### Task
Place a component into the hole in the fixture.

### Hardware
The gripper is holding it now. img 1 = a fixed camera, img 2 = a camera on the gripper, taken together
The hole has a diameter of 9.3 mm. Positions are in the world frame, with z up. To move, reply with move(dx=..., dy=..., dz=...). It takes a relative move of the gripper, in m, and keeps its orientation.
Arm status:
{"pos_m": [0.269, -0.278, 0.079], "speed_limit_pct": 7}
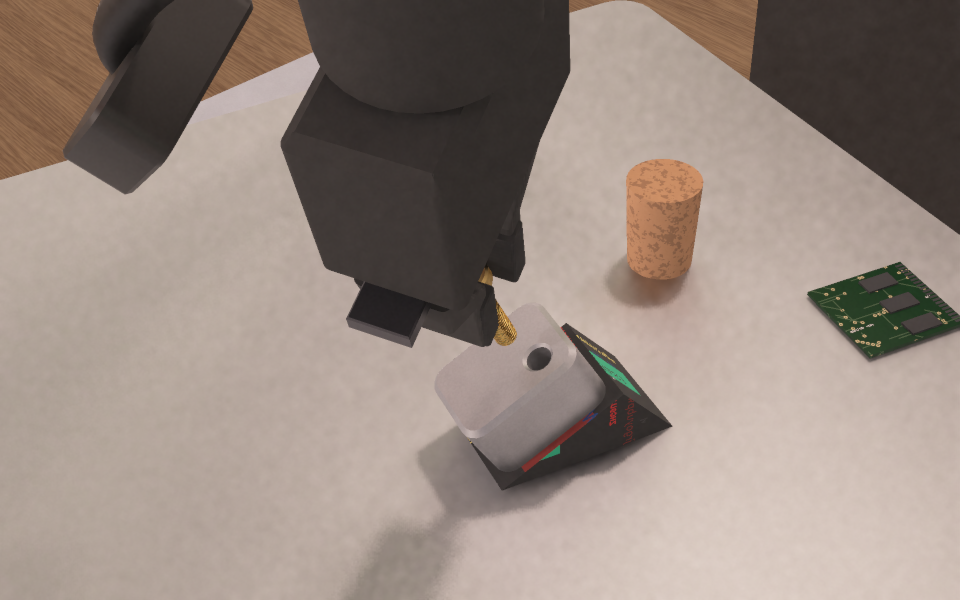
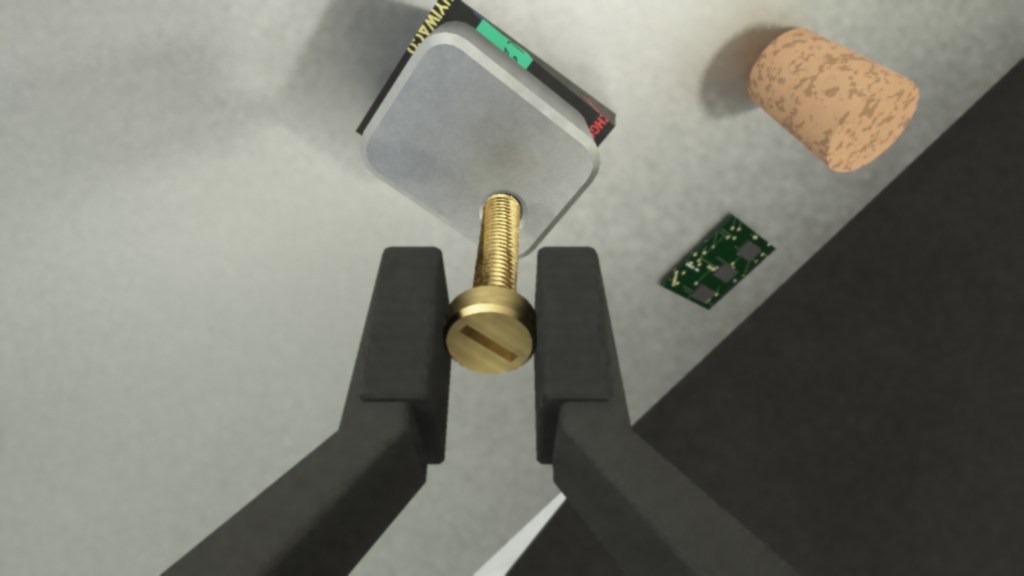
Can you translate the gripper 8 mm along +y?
move(dx=0.000, dy=0.008, dz=0.000)
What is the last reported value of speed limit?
7%
